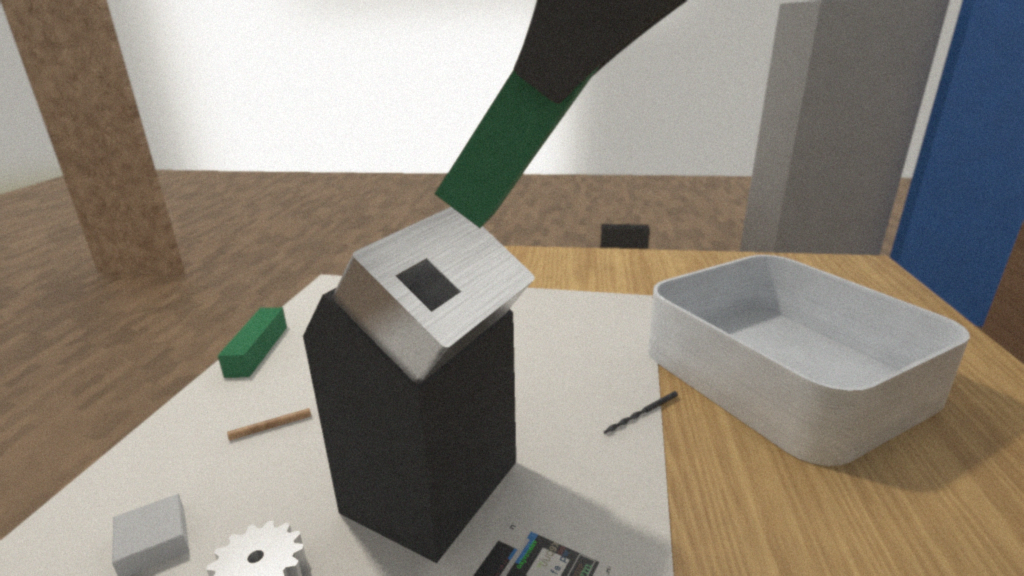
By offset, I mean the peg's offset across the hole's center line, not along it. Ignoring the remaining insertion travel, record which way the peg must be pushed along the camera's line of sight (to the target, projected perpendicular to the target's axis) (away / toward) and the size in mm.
Away, 5.0 mm
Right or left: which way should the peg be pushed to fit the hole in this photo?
It should be pushed to the right.
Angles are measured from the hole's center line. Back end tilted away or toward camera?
away
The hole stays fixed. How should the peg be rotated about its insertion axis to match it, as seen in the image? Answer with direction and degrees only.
clockwise 12 degrees
